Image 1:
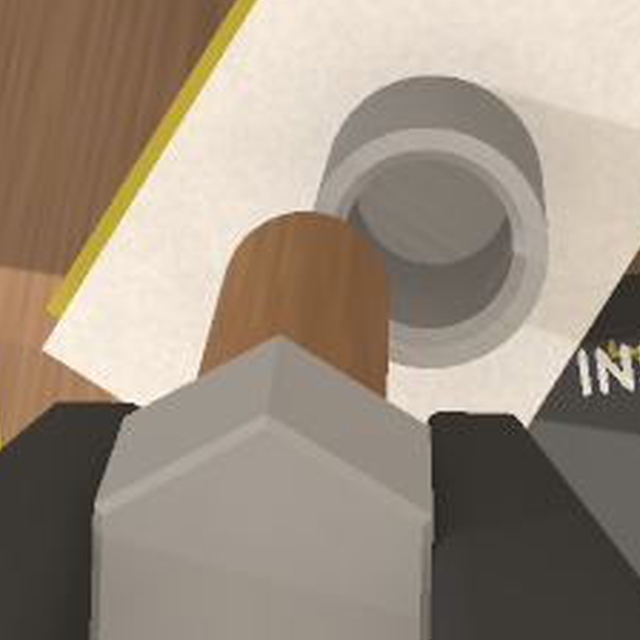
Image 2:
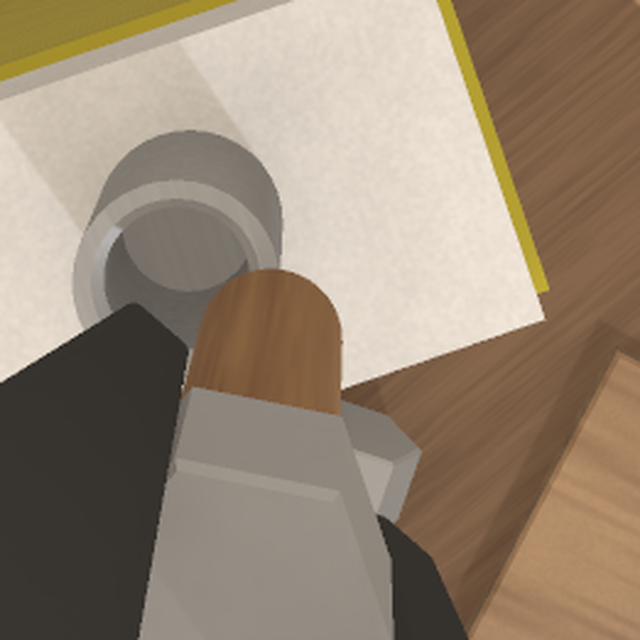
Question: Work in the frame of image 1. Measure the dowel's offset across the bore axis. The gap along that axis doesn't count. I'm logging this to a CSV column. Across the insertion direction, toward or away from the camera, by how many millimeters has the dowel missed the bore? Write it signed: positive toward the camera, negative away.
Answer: -3.8
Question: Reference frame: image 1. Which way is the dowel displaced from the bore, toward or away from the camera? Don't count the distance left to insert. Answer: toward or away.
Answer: away
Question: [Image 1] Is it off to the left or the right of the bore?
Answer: left
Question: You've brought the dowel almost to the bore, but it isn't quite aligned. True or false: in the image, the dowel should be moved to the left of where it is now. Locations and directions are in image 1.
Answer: False
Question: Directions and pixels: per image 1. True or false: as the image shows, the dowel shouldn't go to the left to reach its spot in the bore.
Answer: True
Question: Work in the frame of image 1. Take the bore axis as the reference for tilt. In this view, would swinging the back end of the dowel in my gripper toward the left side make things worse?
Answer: No
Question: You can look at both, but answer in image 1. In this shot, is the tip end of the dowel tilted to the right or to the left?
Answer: It's tilted to the left.
